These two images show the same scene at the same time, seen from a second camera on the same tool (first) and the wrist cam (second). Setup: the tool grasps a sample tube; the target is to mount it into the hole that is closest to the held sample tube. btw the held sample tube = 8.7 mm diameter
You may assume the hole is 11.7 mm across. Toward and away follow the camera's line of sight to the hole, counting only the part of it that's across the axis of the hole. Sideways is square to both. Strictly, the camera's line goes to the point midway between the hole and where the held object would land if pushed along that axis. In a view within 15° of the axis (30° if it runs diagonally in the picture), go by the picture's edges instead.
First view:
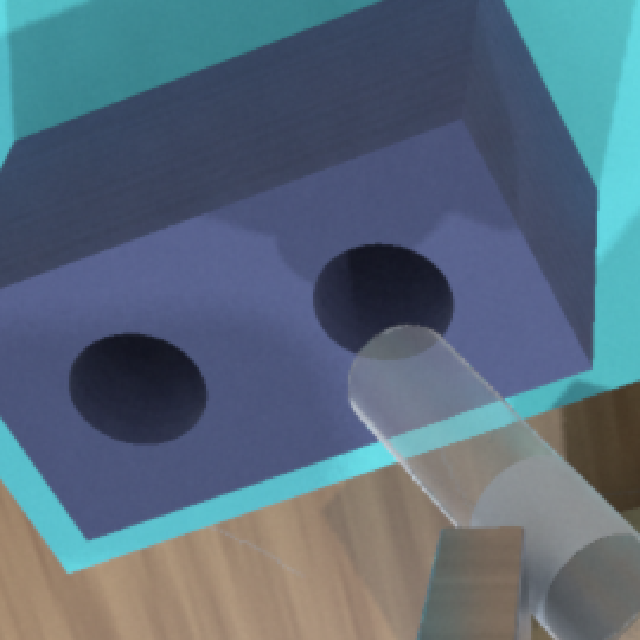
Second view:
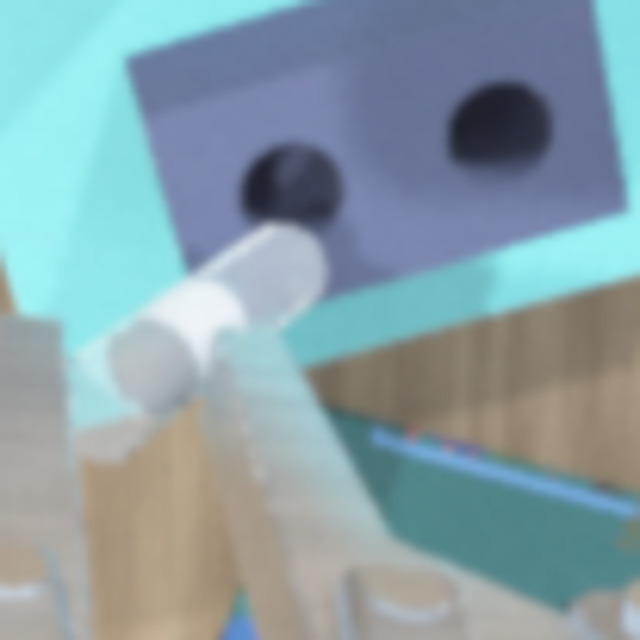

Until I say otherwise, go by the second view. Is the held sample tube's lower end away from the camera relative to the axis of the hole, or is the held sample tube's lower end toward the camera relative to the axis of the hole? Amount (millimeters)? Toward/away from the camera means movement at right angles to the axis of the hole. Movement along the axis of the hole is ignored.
away, 1.1 mm

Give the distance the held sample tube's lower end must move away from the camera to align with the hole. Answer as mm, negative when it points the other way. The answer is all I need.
-1.1

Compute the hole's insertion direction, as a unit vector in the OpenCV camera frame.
[-0.01, -0.34, 0.94]

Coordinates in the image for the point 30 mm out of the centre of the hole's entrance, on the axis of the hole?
[352, 302]

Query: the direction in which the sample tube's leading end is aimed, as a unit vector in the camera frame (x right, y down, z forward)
[0.52, -0.26, 0.81]

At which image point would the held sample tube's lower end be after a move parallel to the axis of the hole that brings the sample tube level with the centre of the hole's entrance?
[265, 217]

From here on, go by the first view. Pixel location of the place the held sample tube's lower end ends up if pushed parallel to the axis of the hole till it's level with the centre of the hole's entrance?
[410, 273]

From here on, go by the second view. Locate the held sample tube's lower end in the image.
[288, 263]

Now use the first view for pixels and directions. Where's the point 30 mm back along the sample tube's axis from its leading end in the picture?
[596, 586]

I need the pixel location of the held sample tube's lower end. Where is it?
[394, 370]

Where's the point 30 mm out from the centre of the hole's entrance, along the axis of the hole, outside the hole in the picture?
[341, 538]

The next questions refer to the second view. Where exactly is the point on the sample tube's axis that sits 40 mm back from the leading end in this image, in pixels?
[98, 406]

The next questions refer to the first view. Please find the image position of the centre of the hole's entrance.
[383, 302]

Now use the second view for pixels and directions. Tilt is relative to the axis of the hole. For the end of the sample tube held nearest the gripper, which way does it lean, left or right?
left

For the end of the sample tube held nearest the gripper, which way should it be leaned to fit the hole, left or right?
right

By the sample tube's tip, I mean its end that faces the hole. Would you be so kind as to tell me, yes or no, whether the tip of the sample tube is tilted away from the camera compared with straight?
Yes

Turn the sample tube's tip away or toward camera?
toward

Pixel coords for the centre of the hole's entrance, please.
[291, 194]

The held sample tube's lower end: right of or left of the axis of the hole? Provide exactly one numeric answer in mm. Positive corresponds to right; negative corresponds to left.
-3.6

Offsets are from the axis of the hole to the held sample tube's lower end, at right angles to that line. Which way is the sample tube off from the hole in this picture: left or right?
left

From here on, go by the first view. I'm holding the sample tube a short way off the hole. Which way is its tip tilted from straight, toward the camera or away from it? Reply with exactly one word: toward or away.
away

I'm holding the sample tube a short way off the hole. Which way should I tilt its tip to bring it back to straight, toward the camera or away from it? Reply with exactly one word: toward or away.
toward
